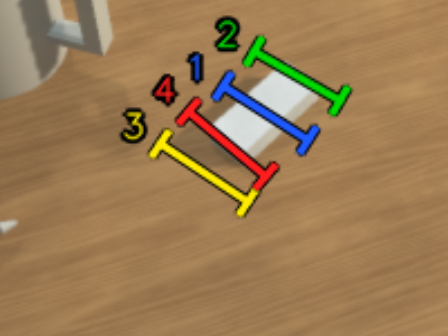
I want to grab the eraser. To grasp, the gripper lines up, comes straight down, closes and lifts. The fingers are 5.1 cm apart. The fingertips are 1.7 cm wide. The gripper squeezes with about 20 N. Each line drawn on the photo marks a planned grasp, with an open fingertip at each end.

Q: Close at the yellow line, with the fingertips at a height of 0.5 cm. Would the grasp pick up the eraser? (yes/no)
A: no
